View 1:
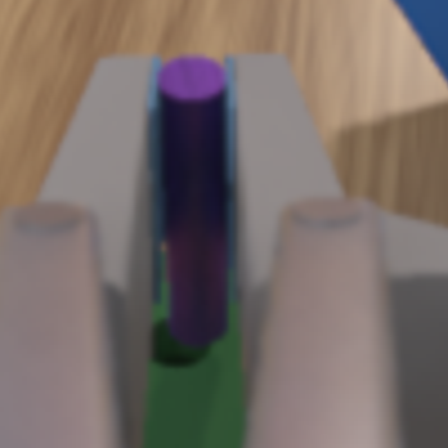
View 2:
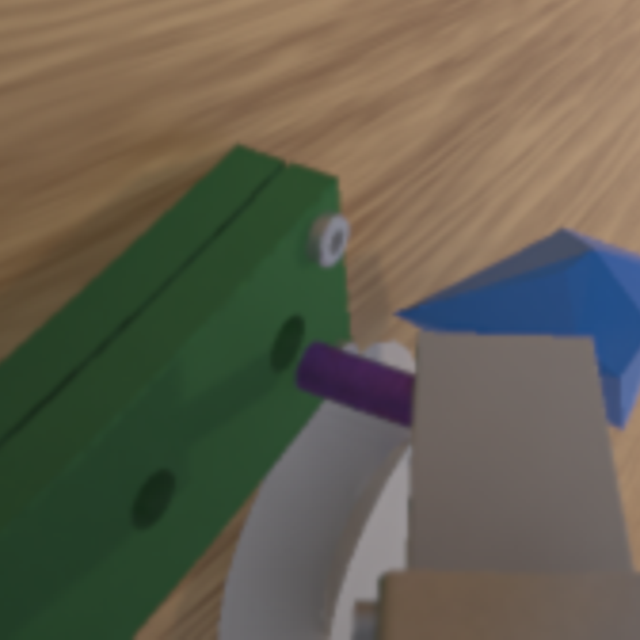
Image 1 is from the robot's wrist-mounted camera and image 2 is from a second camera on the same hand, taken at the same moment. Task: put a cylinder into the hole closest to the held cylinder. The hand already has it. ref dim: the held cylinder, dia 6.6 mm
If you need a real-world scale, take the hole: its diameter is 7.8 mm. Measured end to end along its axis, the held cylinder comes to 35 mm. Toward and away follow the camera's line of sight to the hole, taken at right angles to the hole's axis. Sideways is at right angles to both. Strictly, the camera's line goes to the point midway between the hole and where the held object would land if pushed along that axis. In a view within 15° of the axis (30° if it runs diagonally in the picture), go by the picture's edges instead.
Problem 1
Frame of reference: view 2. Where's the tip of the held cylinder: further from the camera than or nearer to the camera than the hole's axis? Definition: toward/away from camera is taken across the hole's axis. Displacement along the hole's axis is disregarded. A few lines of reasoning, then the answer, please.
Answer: View 2: tip at [309, 365], hole at [287, 343]
View 1: tip at [198, 324], hole at [177, 341]
Let g be the gap along the axis, d the offset away from view 2's camera, and s the offset downward in view 2
s ≈ 1.7 mm
In view 2 it looks 3.2 mm out along the axis: 0.92 g + 0.39 d = 3.2
In view 1 it looks 2.5 mm across the axis (right is positive): 0.72 d + 0.69 s = 2.5
Solving: g = 2.7 mm, d = 1.8 mm
Final answer: Further
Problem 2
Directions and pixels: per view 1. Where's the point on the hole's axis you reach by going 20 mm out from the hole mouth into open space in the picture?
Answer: [171, 212]
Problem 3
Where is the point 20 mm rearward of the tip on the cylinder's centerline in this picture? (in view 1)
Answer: [195, 192]
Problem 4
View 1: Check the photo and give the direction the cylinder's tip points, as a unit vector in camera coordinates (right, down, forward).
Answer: [0.03, 0.74, 0.67]
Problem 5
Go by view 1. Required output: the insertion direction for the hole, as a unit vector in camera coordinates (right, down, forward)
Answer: [0.03, 0.74, 0.67]
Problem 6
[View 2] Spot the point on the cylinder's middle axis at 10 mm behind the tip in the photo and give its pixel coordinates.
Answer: [386, 393]
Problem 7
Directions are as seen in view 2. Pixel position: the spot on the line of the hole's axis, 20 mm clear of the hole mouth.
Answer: [446, 397]
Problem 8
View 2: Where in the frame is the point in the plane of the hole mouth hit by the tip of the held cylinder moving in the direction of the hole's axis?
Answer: [288, 357]
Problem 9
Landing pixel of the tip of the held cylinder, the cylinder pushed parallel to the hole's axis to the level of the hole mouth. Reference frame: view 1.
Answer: [199, 340]
